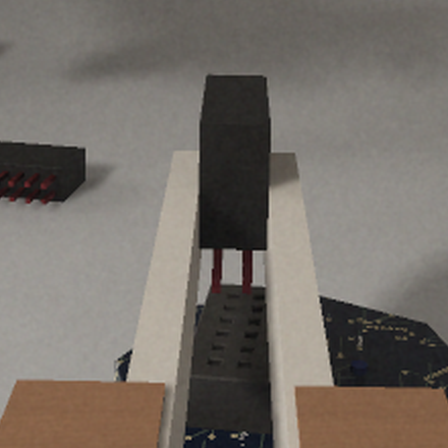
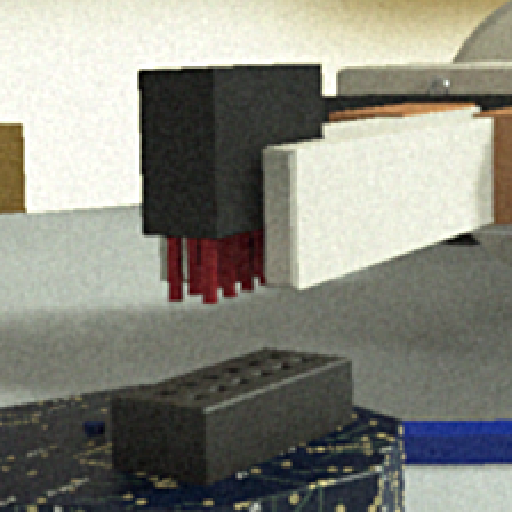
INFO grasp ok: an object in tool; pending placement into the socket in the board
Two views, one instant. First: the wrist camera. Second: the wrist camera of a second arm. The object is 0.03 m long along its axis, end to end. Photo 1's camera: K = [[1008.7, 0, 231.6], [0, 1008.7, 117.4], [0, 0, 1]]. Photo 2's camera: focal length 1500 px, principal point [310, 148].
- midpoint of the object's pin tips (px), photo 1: [232, 259]
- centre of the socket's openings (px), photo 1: [239, 327]
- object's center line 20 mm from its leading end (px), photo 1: [234, 153]
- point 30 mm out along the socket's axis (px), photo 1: [242, 170]
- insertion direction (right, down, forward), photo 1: [-0.02, 0.96, 0.28]
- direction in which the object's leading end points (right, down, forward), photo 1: [-0.02, 0.96, 0.28]
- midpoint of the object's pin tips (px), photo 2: [240, 286]
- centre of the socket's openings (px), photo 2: [237, 375]
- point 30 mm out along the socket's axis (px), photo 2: [232, 159]
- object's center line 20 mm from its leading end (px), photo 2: [236, 140]
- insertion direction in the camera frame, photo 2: [0.02, 1.00, 0.07]
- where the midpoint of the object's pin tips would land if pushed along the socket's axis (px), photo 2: [242, 378]
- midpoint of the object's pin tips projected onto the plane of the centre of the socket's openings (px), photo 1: [231, 323]
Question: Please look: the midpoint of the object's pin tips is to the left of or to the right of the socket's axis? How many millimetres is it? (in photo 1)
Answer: 1.4 mm left
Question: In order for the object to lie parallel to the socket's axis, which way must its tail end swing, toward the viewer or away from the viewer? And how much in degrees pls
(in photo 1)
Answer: 0°
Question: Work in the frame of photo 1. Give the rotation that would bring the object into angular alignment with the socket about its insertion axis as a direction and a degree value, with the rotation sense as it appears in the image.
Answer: clockwise 7 deg
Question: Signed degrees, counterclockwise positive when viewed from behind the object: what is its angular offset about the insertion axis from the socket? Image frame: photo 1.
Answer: +7
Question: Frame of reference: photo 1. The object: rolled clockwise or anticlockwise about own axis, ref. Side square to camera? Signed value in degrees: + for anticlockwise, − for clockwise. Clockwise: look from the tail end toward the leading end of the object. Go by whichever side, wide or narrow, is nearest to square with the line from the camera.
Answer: 0
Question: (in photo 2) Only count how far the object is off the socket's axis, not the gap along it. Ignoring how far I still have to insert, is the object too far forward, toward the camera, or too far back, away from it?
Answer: It's too far forward.
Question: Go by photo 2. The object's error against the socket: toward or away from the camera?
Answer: Toward
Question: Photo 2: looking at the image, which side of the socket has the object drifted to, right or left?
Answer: right
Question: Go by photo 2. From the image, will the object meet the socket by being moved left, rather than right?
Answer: Yes
